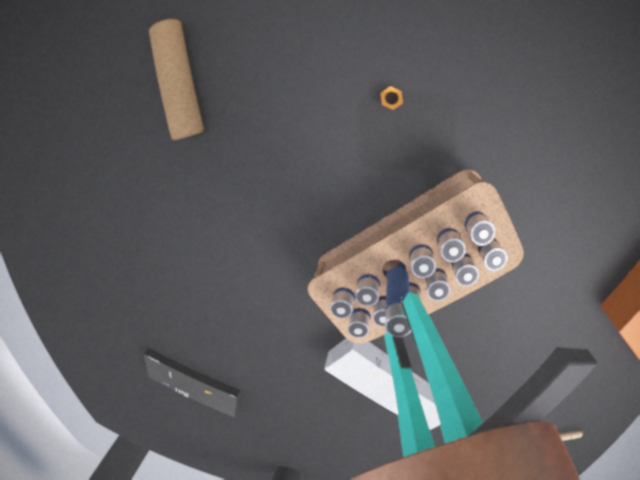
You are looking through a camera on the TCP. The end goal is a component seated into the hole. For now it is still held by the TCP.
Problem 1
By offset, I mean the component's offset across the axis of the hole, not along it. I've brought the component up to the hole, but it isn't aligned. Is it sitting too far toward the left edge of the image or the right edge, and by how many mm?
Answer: The right edge, 1.9 mm
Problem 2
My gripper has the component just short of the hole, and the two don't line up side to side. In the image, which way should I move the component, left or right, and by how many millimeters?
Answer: Left, 1.9 mm
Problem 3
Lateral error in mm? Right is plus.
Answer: 1.9 mm
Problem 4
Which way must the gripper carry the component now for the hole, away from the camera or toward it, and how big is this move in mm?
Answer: Toward the camera, 4.5 mm.
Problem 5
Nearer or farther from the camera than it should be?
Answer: farther
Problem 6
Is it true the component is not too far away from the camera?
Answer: No
